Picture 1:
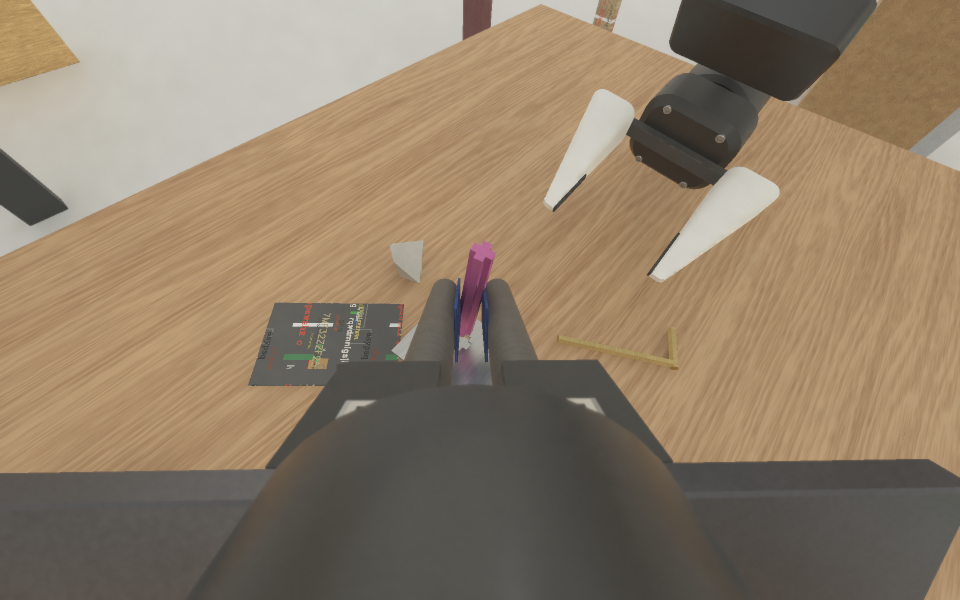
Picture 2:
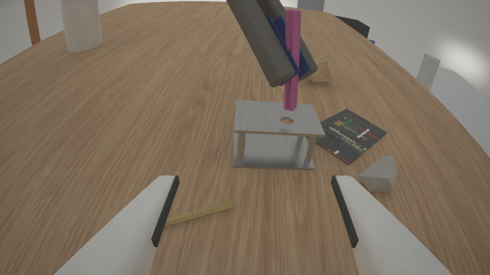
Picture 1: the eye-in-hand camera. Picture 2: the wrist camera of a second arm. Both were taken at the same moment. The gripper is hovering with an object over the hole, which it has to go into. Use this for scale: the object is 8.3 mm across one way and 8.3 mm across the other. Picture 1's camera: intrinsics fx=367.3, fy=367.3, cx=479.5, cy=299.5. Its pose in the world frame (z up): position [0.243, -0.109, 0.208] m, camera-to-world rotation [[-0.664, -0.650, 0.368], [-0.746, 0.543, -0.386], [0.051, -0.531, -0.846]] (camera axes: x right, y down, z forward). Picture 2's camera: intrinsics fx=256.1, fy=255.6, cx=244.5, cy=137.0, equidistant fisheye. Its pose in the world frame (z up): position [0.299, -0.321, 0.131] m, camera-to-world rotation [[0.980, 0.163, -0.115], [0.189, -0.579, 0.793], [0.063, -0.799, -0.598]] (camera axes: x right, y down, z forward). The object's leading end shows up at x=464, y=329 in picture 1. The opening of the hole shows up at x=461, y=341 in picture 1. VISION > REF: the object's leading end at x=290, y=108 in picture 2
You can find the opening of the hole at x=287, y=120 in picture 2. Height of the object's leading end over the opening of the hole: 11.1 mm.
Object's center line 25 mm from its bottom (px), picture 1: x=469, y=306
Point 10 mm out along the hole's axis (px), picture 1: x=462, y=332
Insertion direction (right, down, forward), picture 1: [-0.05, 0.53, 0.85]
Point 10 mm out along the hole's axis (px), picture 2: x=289, y=108
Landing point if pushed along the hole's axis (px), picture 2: x=287, y=121
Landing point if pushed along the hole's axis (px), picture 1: x=463, y=339

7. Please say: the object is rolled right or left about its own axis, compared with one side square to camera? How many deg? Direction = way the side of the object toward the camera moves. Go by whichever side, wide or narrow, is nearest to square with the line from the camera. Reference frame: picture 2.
Hard to tell from this view: probably between 8.0 degrees right and 47.0 degrees right. A closer look or another angle would help.

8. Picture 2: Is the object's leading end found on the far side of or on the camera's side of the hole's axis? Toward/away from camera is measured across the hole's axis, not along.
Camera's side

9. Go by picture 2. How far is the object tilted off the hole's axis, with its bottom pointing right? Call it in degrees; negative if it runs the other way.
6.1

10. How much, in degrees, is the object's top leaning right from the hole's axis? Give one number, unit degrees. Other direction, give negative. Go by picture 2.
-6.1

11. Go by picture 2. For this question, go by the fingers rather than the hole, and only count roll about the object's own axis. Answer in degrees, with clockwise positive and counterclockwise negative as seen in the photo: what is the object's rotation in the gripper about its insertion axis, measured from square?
+26.7°

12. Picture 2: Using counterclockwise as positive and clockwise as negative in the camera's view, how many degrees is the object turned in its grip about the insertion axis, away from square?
-26.7°

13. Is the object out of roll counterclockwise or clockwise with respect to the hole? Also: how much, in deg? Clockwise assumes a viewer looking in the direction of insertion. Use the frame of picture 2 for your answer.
11.6 degrees counterclockwise
